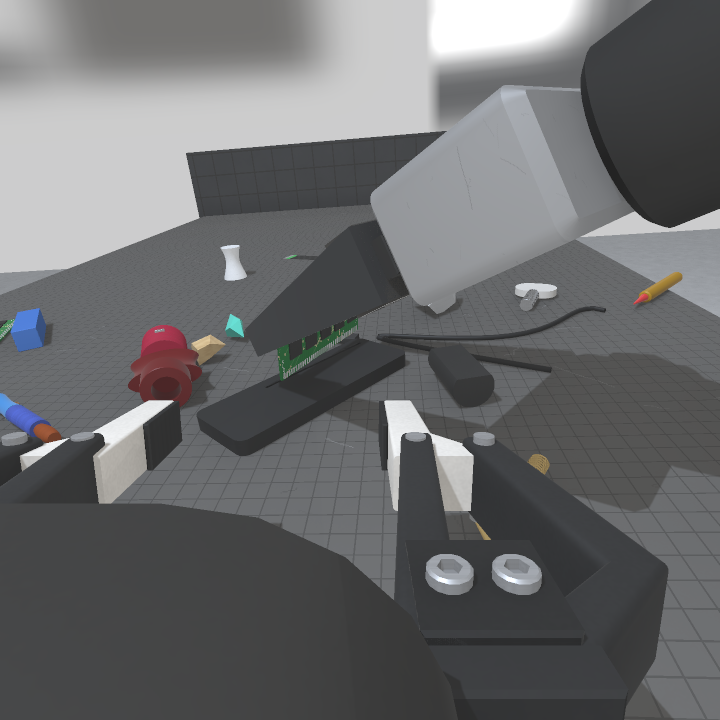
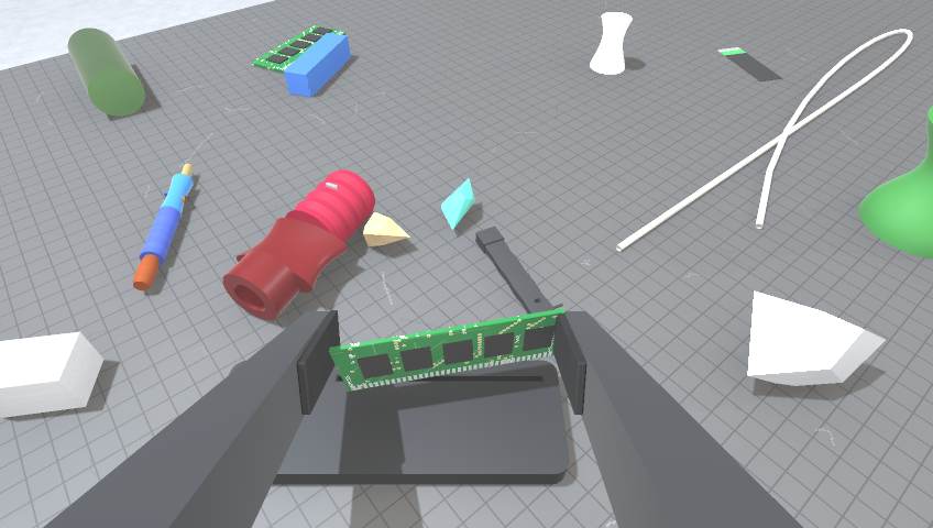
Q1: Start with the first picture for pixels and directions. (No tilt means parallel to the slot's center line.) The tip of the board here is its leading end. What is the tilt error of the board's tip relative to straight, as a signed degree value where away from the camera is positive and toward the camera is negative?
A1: +6°
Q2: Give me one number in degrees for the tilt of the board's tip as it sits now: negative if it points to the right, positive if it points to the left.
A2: +4°
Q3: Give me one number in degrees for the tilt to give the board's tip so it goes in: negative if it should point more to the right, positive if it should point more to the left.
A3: -4°
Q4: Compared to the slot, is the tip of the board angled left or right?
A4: Left.
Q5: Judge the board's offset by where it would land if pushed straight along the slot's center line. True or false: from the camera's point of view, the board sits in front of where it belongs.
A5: False
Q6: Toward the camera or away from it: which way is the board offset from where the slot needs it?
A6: Away
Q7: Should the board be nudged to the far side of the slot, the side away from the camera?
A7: No
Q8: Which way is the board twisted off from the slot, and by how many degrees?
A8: Counterclockwise, 10°
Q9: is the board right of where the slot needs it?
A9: yes
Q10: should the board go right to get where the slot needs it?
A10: no
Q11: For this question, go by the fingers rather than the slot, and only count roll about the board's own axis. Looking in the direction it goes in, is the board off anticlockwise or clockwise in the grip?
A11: anticlockwise
